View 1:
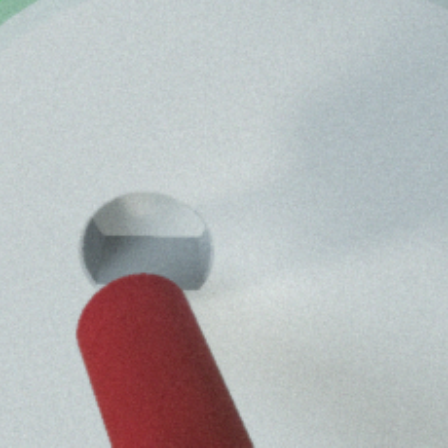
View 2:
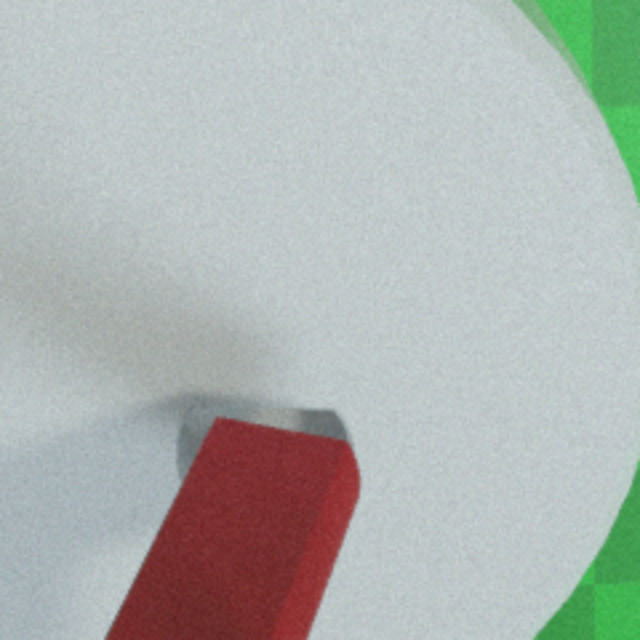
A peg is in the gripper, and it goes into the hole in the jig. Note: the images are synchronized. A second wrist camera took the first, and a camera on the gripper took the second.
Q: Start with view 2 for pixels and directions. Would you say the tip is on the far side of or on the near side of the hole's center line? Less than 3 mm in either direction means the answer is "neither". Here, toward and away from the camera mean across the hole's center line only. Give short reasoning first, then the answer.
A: View 2: tip at (281, 469), hole at (262, 458)
View 1: tip at (133, 324), hole at (146, 251)
Let g be the gap along the axis, d the offset away from view 2's camera, and s the offset to the right in view 2
s ≈ 1.4 mm
In view 2 it looks 0.9 mm out along the axis: 0.57 g + 0.82 d - 0.01 s = 0.9
In view 1 it looks 7.9 mm out along the axis: 0.54 g - 0.82 d + 0.17 s = 7.9
Solving: g = 7.7 mm, d = -4.3 mm
Answer: near side
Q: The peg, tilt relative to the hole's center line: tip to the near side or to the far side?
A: far side
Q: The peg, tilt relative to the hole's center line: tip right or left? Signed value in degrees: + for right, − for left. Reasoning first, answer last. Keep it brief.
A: Tip at (281, 469)
20 mm back along its center line: (215, 622)
If it were straight, that would be at (298, 637)
The difference has a component of 81.1 px left
At about 13.7 px/mm, that's 81.1 / 13.7 = 5.9 mm
Its back end leans asin(5.9 / 20) = 17° that way, so its tip points right
Answer: +17
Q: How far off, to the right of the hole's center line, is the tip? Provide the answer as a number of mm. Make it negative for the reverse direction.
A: +1.4
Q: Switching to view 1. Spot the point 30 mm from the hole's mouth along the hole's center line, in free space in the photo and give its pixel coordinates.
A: (129, 425)
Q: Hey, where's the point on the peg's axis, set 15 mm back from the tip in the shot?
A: (168, 413)
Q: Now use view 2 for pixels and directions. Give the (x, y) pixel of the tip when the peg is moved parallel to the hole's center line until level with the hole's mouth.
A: (275, 414)
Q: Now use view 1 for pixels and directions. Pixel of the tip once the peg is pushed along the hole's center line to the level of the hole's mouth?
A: (138, 284)
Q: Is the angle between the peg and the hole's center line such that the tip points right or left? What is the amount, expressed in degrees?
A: left, 17 degrees
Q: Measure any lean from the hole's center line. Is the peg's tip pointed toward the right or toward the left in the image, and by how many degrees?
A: Toward the left, 17°
